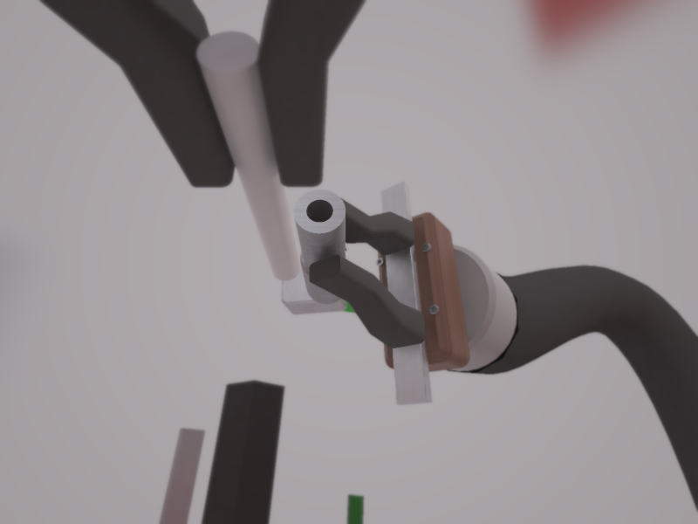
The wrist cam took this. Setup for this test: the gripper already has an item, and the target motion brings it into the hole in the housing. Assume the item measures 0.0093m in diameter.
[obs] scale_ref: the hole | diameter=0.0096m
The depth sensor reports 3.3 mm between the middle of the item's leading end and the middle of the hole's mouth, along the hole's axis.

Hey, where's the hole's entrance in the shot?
(319, 210)
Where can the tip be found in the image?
(286, 267)
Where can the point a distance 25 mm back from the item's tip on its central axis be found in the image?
(275, 227)
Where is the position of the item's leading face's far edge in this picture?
(284, 254)
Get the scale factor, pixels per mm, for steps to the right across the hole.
2.8
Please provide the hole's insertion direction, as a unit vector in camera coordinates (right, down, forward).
[-0.01, 0.43, 0.90]
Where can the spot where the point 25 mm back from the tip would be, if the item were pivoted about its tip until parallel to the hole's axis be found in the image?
(273, 228)
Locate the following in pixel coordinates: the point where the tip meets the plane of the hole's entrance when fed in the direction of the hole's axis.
(287, 271)
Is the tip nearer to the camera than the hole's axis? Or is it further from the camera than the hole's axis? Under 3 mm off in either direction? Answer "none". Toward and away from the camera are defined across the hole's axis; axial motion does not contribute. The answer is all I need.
nearer
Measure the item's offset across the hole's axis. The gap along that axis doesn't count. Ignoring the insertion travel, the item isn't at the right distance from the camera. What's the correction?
Move it farther from the camera.
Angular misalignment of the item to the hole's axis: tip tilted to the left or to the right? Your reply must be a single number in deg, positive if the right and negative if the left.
-1
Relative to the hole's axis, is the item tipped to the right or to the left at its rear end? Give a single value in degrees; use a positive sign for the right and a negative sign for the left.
1
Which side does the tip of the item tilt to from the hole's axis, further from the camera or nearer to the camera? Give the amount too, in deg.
1° nearer
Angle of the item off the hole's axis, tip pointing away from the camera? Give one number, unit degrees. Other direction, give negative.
-1
